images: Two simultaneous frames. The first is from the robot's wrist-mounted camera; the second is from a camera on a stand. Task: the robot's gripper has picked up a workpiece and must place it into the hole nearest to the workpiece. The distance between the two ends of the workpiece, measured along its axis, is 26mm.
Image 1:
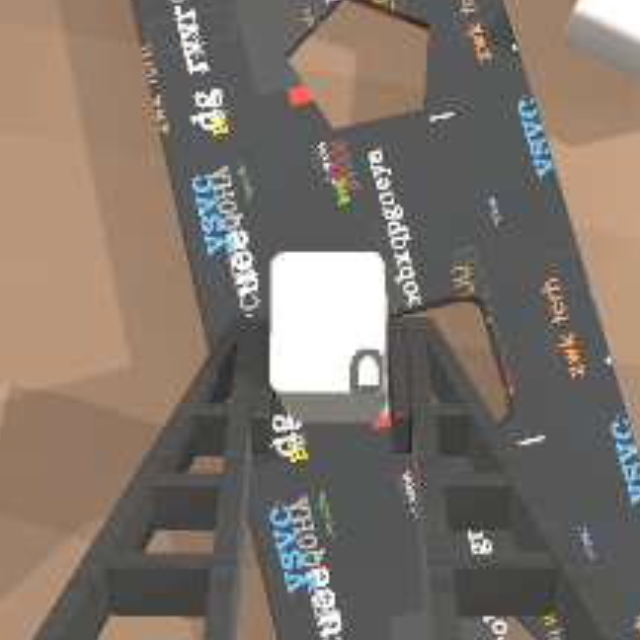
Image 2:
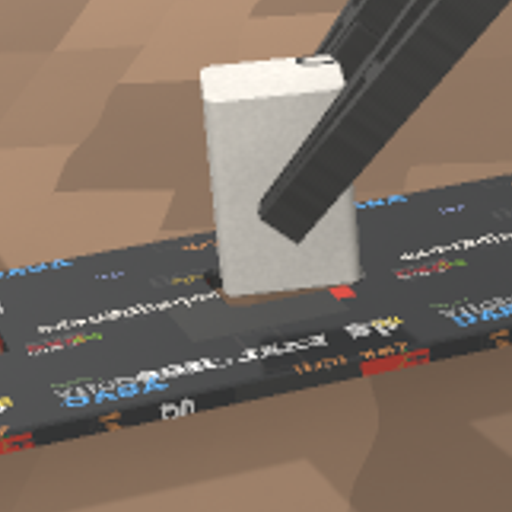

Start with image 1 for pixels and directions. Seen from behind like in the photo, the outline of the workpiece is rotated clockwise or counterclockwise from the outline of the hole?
clockwise

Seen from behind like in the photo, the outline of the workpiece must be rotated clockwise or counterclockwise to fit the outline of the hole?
counterclockwise

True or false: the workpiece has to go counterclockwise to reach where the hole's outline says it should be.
True.

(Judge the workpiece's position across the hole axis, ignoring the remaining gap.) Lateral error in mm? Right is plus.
-16 mm

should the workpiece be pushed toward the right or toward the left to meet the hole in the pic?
toward the right

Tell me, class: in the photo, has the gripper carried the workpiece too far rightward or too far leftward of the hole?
It has carried it too far leftward.

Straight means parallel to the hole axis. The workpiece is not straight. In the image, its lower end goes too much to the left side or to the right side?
right

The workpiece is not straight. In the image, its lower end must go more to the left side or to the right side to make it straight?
left

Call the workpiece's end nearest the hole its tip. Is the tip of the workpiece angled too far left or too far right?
Too far right
